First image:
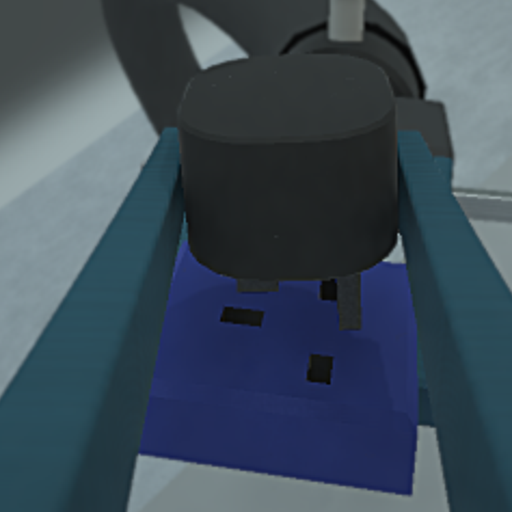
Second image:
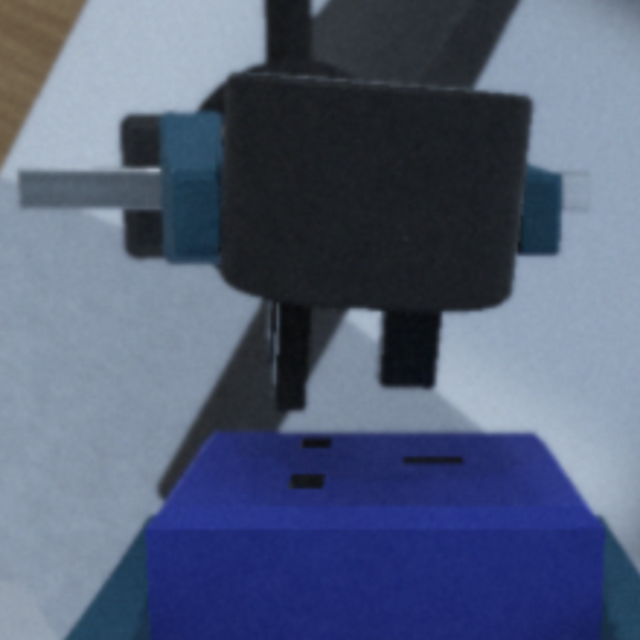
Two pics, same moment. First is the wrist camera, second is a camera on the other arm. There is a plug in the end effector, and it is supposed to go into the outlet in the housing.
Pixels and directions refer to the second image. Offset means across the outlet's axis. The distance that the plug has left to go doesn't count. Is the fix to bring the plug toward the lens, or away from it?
Toward the lens, 2 mm.
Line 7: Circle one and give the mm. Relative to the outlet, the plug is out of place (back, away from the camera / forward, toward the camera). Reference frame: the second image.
Back, away from the camera, 2 mm
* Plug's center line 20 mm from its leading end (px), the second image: (362, 241)
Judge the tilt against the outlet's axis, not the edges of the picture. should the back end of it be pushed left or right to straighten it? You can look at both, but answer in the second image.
left
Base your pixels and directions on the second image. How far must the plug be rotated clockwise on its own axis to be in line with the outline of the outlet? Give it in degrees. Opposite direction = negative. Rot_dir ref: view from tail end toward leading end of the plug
+8
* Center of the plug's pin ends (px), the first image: (296, 286)
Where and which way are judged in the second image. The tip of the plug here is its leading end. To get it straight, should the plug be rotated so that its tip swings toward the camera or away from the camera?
Toward the camera
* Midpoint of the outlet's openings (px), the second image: (379, 460)
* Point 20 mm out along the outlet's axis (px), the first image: (279, 239)
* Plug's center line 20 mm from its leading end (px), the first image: (291, 193)
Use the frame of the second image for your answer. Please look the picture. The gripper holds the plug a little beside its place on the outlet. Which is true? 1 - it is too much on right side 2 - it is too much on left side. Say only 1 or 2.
2
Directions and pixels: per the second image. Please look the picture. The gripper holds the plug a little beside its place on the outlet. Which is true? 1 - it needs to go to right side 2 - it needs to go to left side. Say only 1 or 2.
1
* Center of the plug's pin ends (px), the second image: (352, 383)
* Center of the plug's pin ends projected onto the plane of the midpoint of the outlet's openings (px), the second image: (352, 457)
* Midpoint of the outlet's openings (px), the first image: (278, 320)
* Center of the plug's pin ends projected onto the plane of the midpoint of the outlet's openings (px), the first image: (296, 329)
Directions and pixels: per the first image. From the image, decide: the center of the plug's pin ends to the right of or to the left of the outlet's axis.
Right
